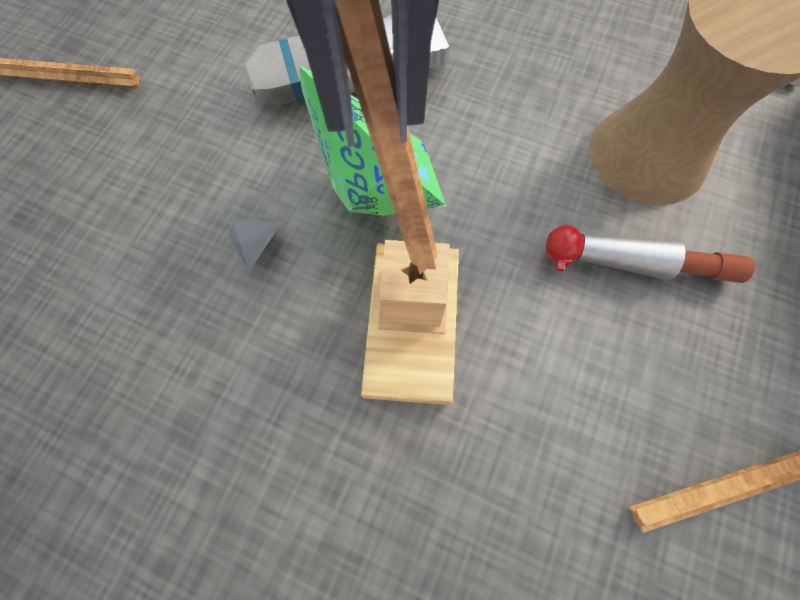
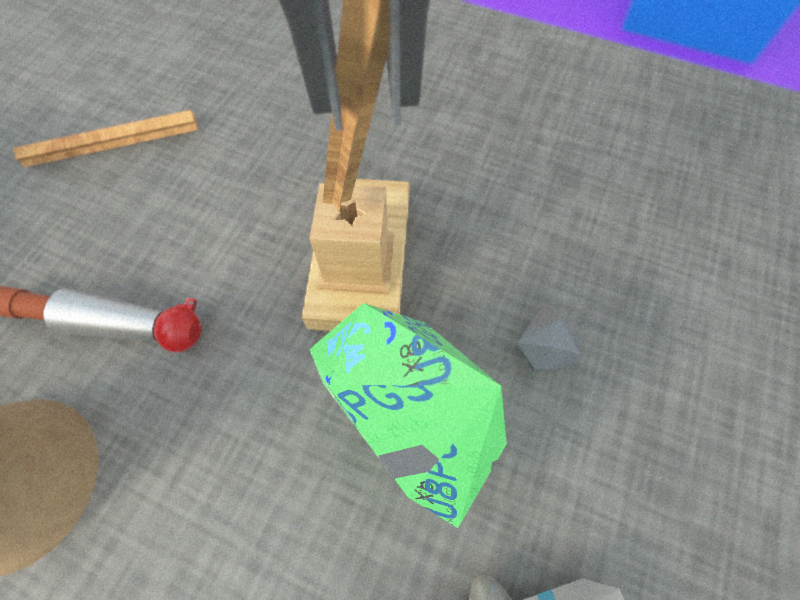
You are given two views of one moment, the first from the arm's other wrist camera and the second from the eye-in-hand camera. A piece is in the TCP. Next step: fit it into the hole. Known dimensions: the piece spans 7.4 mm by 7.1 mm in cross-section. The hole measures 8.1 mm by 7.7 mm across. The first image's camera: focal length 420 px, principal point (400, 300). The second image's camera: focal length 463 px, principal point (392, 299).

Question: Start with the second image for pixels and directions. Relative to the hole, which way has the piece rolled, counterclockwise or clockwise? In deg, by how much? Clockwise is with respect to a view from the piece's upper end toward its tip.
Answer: Clockwise, 1.4°
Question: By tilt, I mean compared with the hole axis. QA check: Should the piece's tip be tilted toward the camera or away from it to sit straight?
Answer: The tip should be tilted 15.7° toward the camera.
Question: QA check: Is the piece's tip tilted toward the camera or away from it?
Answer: The tip is tilted 15.7° away from the camera.
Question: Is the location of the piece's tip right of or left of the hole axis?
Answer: Left
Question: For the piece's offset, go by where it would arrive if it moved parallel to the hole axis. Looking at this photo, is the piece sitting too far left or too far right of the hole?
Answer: It's sitting too far left.
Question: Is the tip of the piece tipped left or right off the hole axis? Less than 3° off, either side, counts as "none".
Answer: Left
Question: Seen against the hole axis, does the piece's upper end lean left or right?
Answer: Right
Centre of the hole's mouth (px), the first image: (415, 271)
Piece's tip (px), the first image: (425, 263)
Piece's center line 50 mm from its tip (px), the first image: (377, 90)
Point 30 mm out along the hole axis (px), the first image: (417, 218)
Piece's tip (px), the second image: (335, 197)
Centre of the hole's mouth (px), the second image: (348, 212)
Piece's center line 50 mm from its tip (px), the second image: (357, 70)
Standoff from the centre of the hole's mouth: 6.2 mm
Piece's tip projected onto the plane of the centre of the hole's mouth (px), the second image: (338, 211)
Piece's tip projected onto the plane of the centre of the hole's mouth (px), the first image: (424, 271)
